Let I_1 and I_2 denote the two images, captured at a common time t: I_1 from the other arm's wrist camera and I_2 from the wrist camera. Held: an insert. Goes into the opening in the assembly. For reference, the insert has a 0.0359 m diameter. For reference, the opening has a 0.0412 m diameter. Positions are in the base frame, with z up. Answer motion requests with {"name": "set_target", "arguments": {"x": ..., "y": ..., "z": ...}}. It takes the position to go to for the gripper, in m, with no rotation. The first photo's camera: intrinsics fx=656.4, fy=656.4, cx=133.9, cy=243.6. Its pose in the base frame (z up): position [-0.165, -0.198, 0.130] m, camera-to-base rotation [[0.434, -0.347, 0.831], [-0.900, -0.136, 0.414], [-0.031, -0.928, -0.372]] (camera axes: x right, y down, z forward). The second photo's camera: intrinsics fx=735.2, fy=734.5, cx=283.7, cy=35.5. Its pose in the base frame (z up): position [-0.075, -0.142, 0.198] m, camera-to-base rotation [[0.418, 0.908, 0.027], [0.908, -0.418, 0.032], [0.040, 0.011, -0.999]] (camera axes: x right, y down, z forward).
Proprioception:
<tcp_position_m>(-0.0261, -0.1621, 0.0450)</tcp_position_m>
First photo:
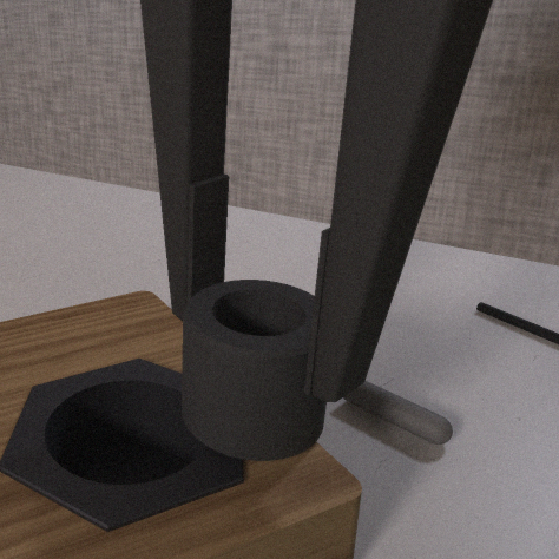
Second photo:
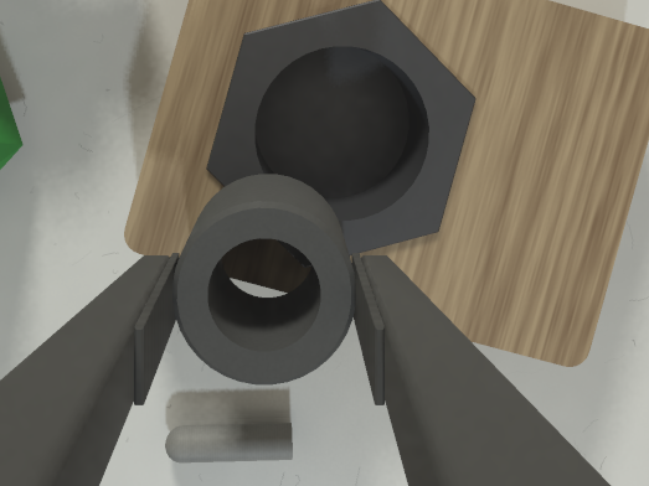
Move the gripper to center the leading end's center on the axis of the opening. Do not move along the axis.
{"name": "set_target", "arguments": {"x": -0.0434, "y": -0.1348, "z": 0.0450}}
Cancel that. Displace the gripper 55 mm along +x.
{"name": "set_target", "arguments": {"x": 0.0289, "y": -0.1621, "z": 0.0450}}
